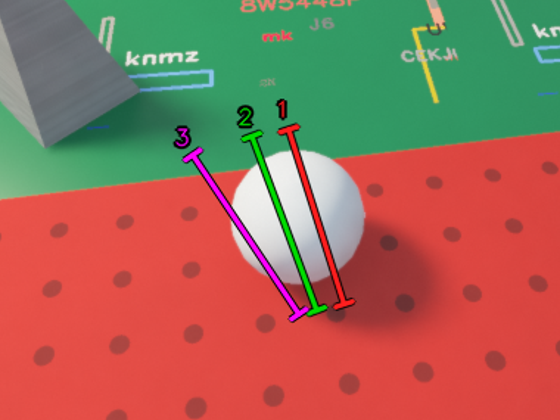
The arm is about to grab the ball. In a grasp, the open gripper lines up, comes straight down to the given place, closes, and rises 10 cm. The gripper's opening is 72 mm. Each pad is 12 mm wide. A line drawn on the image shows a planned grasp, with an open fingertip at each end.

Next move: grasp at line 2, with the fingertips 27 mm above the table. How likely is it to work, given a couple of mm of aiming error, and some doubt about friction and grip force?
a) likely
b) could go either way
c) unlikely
a
